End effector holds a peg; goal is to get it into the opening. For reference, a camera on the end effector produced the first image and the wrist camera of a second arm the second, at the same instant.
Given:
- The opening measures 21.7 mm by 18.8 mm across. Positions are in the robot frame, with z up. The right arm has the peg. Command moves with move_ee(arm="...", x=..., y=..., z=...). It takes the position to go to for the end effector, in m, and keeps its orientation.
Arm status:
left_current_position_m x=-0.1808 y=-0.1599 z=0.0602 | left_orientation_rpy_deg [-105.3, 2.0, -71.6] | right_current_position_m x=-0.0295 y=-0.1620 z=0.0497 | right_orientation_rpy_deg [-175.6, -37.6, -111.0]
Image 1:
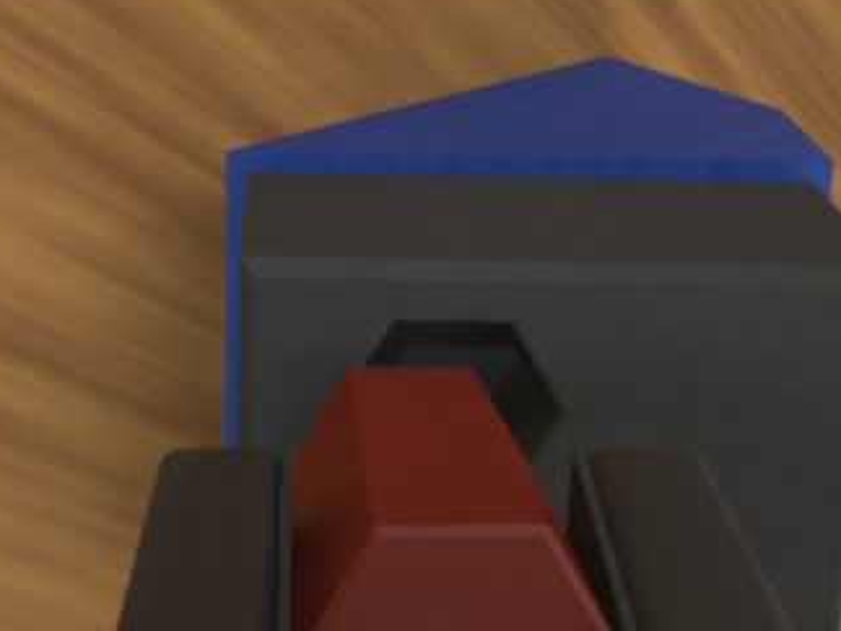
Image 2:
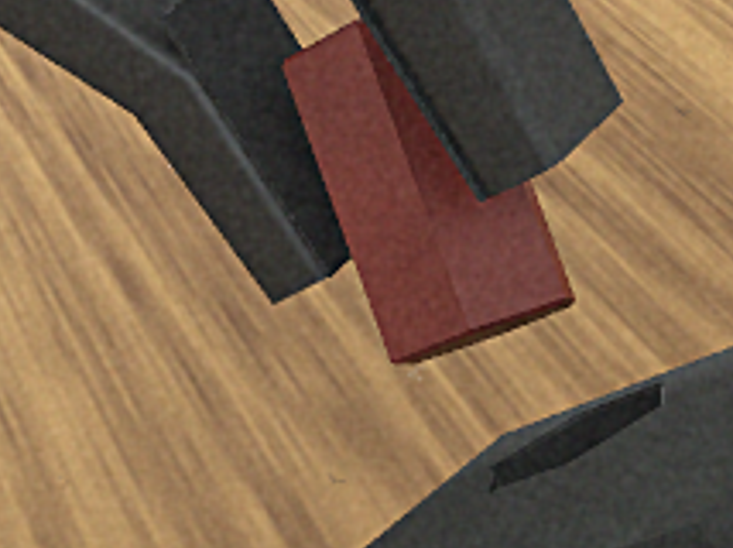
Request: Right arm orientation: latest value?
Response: [-175.6, -37.6, -111.0]

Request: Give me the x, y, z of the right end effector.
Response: x=-0.0295 y=-0.1620 z=0.0497

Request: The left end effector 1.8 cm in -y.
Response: move_ee(arm="left", x=-0.1808, y=-0.1779, z=0.0602)
